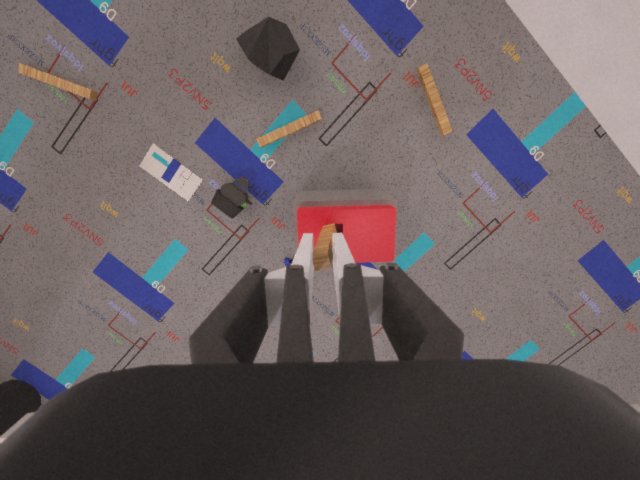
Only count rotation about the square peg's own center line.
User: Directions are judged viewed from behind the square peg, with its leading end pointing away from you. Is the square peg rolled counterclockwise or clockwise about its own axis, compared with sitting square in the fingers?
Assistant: Counterclockwise
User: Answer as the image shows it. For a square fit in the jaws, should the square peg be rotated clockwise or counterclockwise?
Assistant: Clockwise
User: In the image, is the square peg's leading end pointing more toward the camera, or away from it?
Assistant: Away
